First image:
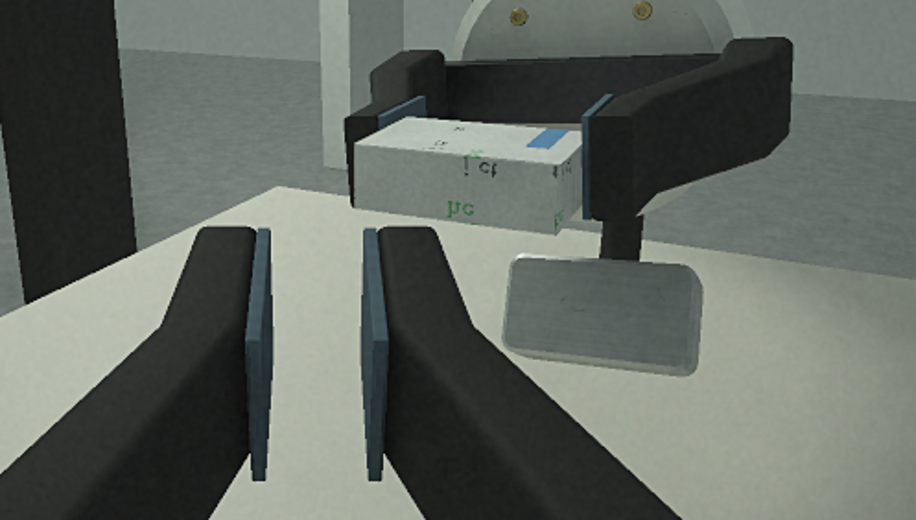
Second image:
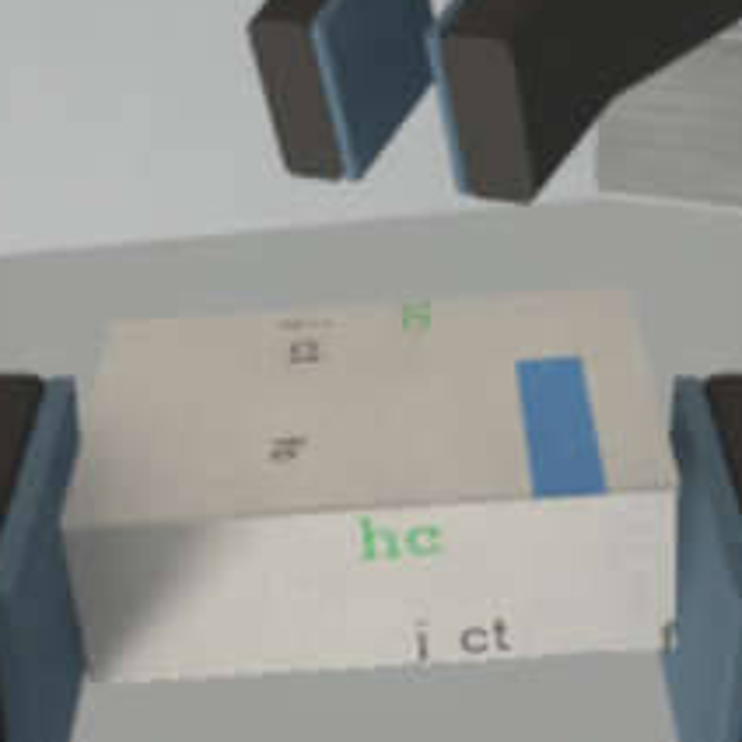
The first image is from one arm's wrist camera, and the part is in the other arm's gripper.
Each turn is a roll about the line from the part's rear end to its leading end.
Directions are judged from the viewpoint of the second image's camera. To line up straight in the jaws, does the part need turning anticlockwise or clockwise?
Clockwise
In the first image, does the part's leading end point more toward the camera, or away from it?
Toward
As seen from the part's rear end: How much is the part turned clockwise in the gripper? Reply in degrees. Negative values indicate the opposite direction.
-4.6
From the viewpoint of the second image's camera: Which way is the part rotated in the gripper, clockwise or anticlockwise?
Anticlockwise
